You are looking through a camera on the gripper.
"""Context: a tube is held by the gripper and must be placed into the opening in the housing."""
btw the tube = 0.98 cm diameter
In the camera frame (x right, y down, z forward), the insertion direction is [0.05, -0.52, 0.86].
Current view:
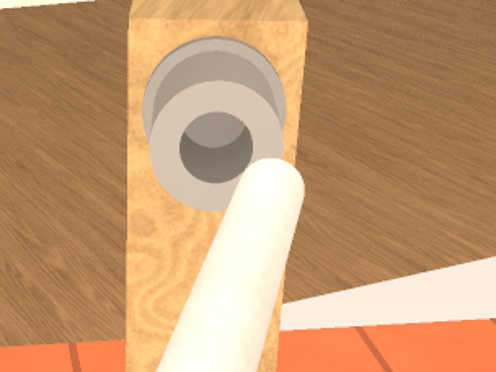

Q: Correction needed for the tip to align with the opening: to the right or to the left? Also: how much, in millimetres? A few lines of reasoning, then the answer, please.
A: Tip at [271, 190], opening at [216, 148]
Gap along the axis ≈ 22.4 mm
Pushed straight in, it lands at [262, 142]
Its miss has a component of 46.6 px to the right
Scale that way ≈ 6.03 px/mm
Offset = 46.6 / 6.03 = 7.7 mm
So: Left, 7.7 mm
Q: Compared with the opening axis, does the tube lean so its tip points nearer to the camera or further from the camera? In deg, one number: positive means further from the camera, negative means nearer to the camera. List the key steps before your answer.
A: Tip at [271, 190]
50 mm back along its center line: [216, 344]
If it were straight, that would be at [301, 353]
The difference has a component of 15.7 px nearer to the camera
At about 8.04 px/mm, that's 15.7 / 8.04 = 2.0 mm
Its back end leans asin(2.0 / 50) = 2° that way, so its tip points further from the camera
So: 2
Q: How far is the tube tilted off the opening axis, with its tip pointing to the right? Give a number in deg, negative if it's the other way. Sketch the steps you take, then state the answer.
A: Tip at [271, 190]
50 mm back along its center line: [216, 344]
If it were straight, that would be at [301, 353]
The difference has a component of 83.0 px to the left
At about 9.26 px/mm, that's 83.0 / 9.26 = 9.0 mm
Its back end leans asin(9.0 / 50) = 10° that way, so its tip points to the right
So: 10
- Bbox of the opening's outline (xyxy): [179, 111, 253, 183]
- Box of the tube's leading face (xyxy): [238, 158, 304, 221]
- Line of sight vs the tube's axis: 20 deg
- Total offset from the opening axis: 7.7 mm
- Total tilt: 11 deg
